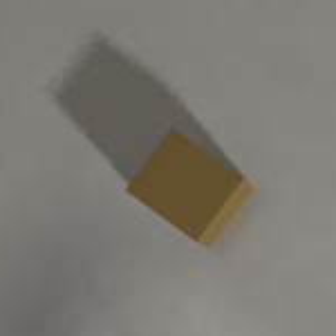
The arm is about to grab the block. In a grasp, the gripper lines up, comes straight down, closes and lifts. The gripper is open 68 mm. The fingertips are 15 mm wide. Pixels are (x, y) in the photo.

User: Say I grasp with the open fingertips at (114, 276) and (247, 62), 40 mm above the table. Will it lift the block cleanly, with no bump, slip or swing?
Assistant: No.
